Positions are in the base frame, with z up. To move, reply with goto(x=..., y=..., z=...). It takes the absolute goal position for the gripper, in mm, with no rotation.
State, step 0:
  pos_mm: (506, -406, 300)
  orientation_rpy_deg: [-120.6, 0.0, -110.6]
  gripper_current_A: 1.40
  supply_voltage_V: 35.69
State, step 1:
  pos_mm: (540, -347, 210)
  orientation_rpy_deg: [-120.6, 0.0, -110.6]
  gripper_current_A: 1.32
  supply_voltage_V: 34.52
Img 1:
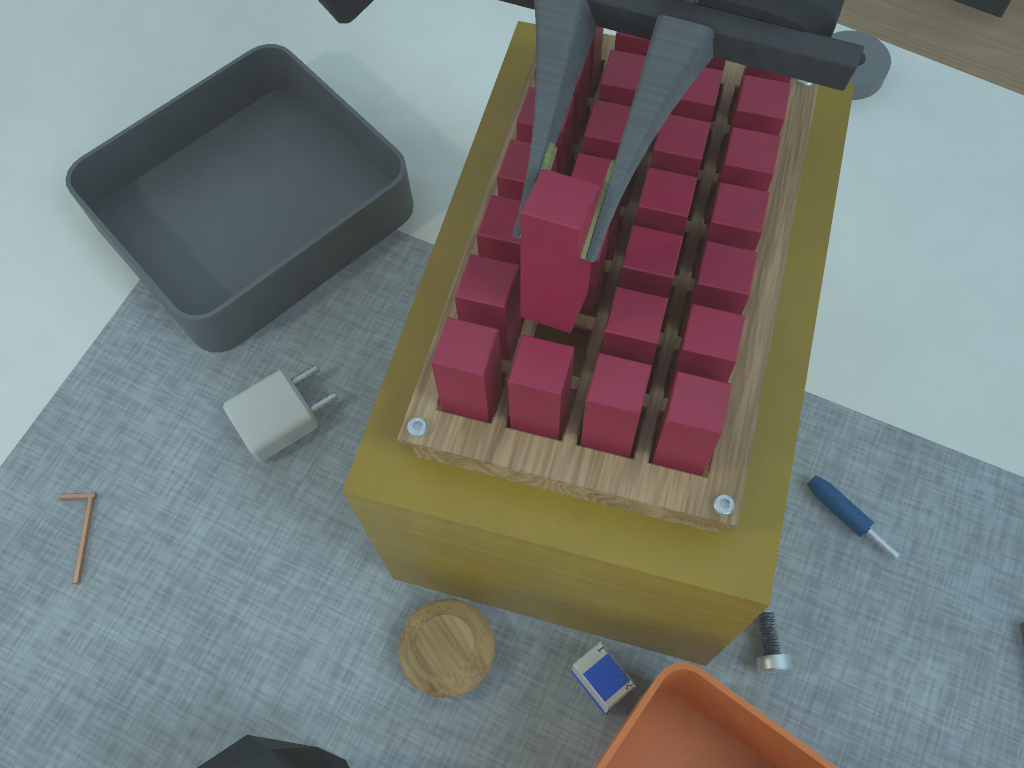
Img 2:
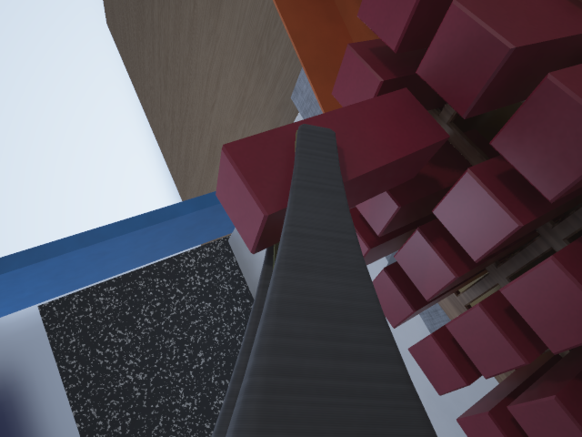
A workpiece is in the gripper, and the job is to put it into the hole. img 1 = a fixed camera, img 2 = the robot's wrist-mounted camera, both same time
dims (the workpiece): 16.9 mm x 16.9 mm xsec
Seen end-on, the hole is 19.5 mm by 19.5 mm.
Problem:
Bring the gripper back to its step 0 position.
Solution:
goto(x=506, y=-406, z=300)
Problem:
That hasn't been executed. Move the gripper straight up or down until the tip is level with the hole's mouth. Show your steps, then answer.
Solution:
Now at (540, -347, 210)
Move by (0, 0, -31)
x: 540 + 0 = 540
y: -347 + 0 = -347
z: 210 - 31 = 179
Answer: goto(x=540, y=-347, z=179)
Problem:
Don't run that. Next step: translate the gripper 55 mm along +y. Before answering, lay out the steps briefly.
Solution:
Now at (540, -347, 210)
Move by (0, 55, 0)
x: 540 + 0 = 540
y: -347 + 55 = -292
z: 210 + 0 = 210
Answer: goto(x=540, y=-292, z=210)
